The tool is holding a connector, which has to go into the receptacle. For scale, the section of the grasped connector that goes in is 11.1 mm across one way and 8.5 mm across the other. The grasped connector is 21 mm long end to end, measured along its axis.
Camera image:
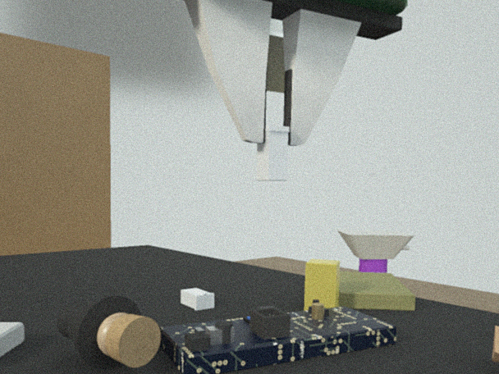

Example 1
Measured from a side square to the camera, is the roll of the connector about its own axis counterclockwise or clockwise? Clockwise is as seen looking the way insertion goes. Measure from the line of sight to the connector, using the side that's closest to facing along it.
counterclockwise
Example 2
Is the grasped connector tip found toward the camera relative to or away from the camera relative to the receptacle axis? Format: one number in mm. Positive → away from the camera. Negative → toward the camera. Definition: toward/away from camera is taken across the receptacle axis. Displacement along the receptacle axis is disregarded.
-17.4
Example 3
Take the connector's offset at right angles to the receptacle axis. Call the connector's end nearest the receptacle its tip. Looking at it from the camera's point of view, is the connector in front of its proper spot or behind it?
front
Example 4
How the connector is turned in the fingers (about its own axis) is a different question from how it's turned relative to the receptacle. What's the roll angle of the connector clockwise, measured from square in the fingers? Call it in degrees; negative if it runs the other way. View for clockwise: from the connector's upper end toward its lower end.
0.0
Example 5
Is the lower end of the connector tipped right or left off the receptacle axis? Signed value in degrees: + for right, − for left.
1.1
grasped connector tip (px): [271, 180]
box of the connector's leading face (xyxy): [256, 180, 287, 180]
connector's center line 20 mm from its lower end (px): [272, 131]
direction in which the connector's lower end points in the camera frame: [-0.01, 0.99, 0.10]
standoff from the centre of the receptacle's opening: 59.5 mm
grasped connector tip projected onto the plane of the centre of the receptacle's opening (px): [268, 323]
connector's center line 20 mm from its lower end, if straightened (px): [273, 131]
